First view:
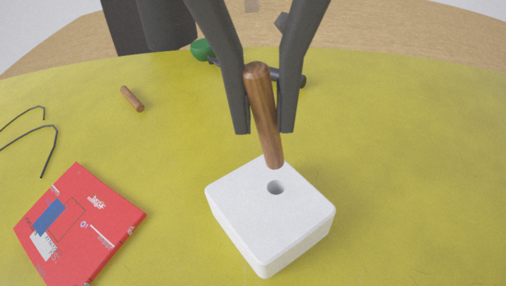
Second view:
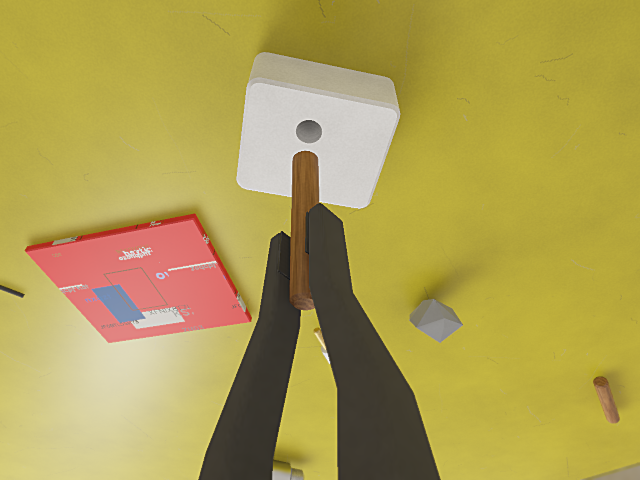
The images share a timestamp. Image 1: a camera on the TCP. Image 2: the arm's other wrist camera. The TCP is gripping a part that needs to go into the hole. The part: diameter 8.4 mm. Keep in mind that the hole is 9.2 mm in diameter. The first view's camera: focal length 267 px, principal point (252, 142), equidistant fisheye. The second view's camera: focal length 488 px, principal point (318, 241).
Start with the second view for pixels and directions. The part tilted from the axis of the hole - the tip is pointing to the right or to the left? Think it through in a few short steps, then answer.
Tip at (305, 158)
50 mm back along its center line: (305, 293)
If it were straight, that would be at (298, 271)
The difference has a component of 9.0 px to the right
At about 3.98 px/mm, that's 9.0 / 3.98 = 2.3 mm
Its tail end leans asin(2.3 / 50) = 3° that way, so its tip points to the left
Answer: left
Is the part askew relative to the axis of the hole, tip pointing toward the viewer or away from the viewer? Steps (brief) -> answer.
Tip at (305, 158)
50 mm back along its center line: (305, 293)
If it were straight, that would be at (298, 271)
The difference has a component of 24.4 px away from the viewer
At about 2.69 px/mm, that's 24.4 / 2.69 = 9.1 mm
Its tail end leans asin(9.1 / 50) = 10° that way, so its tip points toward the viewer
Answer: toward
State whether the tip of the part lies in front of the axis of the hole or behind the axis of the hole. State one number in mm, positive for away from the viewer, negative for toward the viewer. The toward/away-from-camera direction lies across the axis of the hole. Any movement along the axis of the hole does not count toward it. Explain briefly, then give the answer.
The second view: tip at (305, 158), hole at (309, 131)
The first view: tip at (275, 162), hole at (276, 187)
Let g be the gap along the axis, d the offset away from the second view's camera, and s the offset to the right in the second view
s ≈ -0.7 mm
In the second view it looks 8.2 mm out along the axis: 0.5 g + 0.87 d = 8.2
In the first view it looks 10.8 mm out along the axis: 0.59 g - 0.57 d - 0.57 s = 10.8
Solving: g = 17.2 mm, d = -0.5 mm
Answer: -0.5
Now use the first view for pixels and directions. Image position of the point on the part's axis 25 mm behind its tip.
(267, 127)
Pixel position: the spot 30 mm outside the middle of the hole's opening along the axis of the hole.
(275, 144)
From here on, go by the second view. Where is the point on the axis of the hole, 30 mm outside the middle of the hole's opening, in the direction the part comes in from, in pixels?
(306, 182)
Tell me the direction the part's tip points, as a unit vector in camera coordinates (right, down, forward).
[-0.02, -0.80, 0.60]
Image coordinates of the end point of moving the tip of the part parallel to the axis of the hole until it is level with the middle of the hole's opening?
(307, 130)
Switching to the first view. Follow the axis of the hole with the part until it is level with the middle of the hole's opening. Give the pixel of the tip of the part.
(275, 185)
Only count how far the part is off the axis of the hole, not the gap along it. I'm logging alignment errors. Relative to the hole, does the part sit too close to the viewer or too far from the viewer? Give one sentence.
It sits too far from the viewer.
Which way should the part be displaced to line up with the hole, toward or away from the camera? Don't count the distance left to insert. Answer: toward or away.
toward
